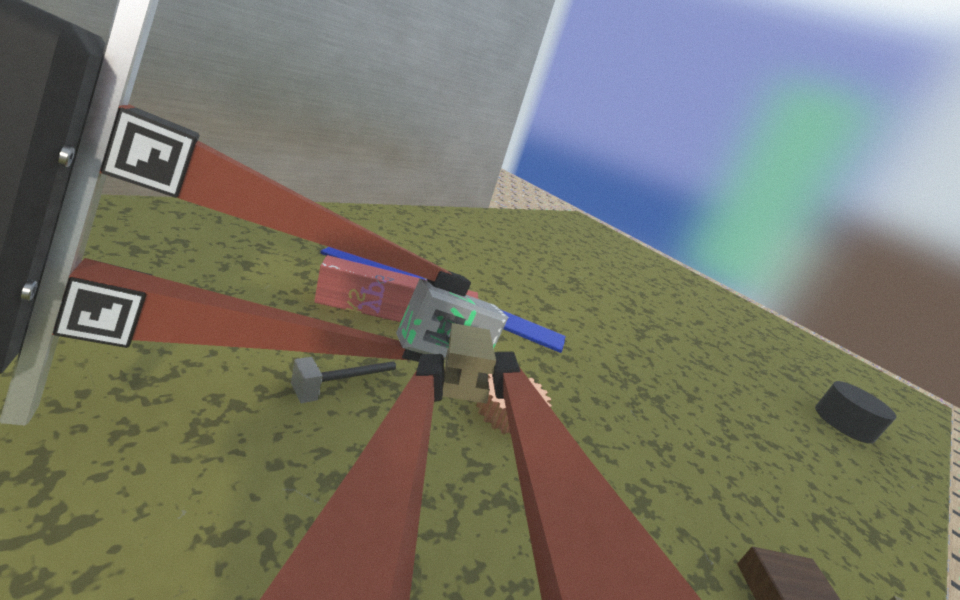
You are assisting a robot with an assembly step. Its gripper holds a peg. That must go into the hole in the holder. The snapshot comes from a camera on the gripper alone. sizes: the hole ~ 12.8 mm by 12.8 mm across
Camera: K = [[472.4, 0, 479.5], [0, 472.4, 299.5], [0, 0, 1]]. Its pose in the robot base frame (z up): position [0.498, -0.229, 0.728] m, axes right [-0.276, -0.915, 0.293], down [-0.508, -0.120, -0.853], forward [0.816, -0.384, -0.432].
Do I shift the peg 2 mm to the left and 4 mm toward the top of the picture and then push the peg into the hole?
Not yet. That move goes the wrong way. Swing the peg's tail end 17.2° to the right and 7.3° toward the bottom of the picture, pivoting on its tip. Roll it 13.4° clockwise, as seen from its tail end. Move the peg 2 mm to the left and 4 mm toward the bottom of the picture. Then slide it straight in.
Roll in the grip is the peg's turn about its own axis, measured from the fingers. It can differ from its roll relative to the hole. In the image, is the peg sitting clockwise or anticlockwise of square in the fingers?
clockwise
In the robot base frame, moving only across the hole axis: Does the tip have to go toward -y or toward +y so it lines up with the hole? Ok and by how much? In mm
1 mm +y
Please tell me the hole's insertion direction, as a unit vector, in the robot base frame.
[0.98, 0.00, -0.21]
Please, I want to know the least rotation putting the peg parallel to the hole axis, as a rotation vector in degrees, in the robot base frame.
[4, -3, 18]
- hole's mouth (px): (444, 329)
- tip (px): (467, 344)
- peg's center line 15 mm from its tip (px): (468, 360)
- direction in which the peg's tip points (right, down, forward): [-0.04, -0.21, 0.98]
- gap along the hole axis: 23 mm
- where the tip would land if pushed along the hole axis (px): (448, 319)
